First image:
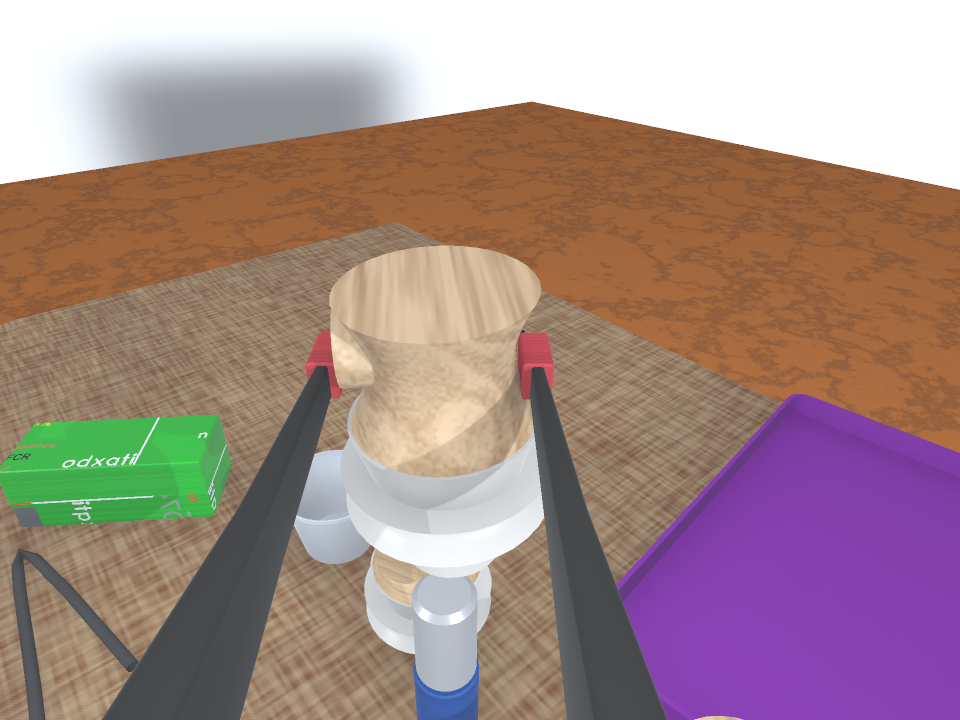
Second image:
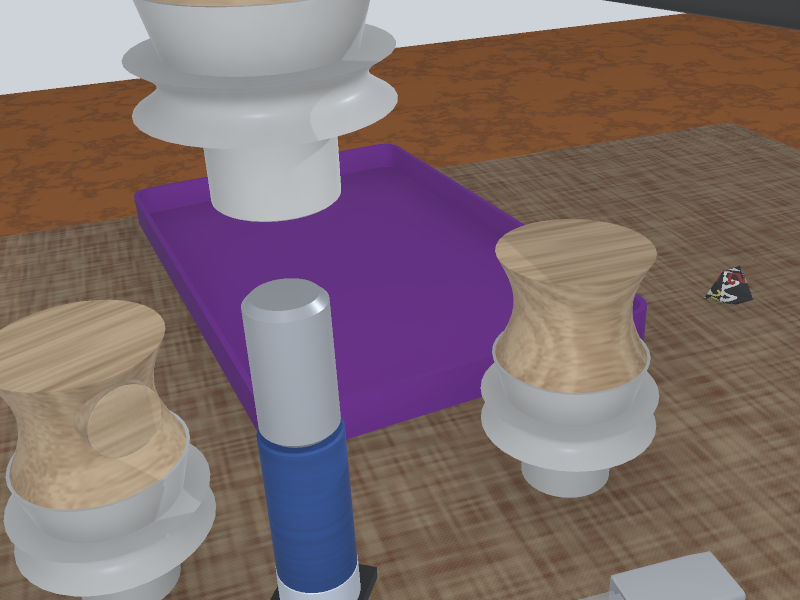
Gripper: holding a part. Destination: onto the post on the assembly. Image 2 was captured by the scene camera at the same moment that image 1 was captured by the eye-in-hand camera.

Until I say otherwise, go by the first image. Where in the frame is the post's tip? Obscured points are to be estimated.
x=444, y=592
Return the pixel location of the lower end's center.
x=453, y=537
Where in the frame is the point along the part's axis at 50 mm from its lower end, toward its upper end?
x=443, y=398
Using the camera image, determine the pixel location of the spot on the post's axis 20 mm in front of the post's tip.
x=443, y=546
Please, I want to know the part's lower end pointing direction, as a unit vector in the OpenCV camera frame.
[0.03, 0.83, 0.56]
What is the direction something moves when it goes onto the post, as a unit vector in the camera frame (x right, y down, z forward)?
[-0.01, 0.85, 0.53]
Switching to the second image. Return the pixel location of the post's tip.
x=284, y=294
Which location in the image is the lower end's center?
x=276, y=194
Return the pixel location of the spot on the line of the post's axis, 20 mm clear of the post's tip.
x=274, y=213
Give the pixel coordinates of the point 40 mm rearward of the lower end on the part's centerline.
x=256, y=10
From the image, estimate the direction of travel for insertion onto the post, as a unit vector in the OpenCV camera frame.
[0.05, 0.89, 0.46]
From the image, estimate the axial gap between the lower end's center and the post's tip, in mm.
23.3 mm
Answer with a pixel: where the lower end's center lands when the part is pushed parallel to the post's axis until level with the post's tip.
x=287, y=288
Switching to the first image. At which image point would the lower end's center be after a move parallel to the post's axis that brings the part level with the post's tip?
x=453, y=590
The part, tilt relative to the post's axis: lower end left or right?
Right
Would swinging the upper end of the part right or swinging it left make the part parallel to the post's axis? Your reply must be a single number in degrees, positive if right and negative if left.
2
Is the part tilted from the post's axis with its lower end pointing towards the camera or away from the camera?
Away
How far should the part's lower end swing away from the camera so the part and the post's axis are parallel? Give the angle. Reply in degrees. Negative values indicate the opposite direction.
-2
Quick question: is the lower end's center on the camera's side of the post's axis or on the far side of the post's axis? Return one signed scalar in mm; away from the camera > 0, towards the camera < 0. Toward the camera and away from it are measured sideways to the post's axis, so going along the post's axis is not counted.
0.5
